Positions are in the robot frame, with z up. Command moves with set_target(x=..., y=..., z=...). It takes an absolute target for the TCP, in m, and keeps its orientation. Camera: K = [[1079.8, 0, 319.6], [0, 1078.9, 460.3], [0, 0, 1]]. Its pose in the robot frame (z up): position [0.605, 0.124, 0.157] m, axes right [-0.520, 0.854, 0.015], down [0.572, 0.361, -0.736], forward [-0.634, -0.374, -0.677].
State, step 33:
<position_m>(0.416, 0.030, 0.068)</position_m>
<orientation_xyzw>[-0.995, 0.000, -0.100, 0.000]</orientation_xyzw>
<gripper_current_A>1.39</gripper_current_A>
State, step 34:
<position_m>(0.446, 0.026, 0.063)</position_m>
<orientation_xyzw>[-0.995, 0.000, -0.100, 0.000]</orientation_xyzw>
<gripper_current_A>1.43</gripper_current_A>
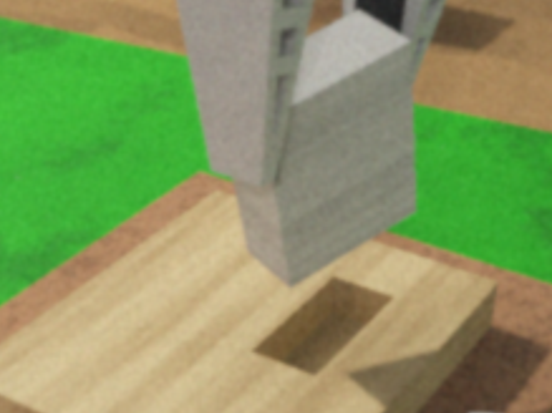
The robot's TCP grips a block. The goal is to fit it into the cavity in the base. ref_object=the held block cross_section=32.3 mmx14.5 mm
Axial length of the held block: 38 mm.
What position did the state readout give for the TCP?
(0.446, 0.026, 0.063)
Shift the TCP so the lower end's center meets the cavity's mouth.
set_target(x=0.448, y=0.026, z=0.042)
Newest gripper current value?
1.43 A
